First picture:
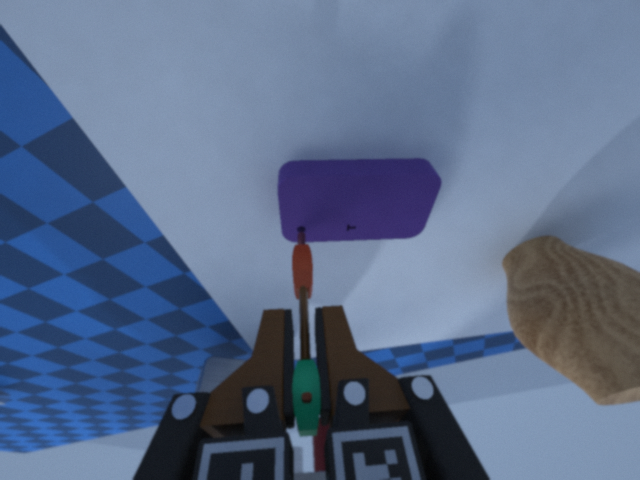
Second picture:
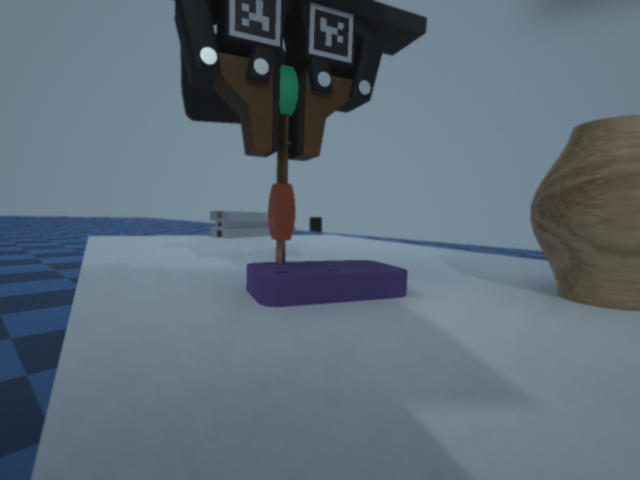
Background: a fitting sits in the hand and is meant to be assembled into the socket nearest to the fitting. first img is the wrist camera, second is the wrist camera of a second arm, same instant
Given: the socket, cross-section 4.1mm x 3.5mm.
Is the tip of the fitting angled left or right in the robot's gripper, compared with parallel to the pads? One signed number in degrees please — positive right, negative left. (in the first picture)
0.4

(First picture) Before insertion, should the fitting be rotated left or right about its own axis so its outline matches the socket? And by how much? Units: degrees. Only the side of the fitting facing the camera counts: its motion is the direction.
Hard to tell from this view: probably between 6.0° left and 31.0° right. I'd look again from closer, or from another side.
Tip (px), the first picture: (301, 234)
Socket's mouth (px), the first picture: (301, 229)
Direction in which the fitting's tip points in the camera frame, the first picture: [-0.07, -0.71, 0.70]
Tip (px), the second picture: (280, 263)
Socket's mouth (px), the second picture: (280, 272)
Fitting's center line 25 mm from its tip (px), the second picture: (281, 192)
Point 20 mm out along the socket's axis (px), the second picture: (281, 215)
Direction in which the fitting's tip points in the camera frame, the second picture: [-0.03, 1.00, 0.09]
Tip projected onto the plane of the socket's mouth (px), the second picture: (280, 272)
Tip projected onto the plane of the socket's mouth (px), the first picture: (301, 229)

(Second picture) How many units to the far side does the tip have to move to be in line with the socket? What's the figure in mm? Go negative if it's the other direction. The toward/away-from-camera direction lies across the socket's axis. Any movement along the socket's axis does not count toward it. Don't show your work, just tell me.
-0.1
